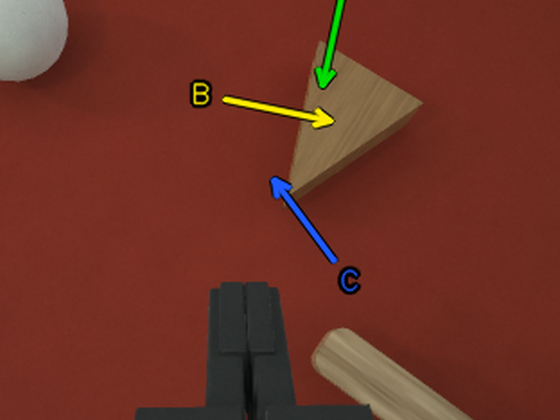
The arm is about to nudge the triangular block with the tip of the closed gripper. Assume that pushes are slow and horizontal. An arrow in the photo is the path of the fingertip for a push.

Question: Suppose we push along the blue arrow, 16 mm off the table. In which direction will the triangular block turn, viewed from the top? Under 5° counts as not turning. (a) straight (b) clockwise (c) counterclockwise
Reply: b
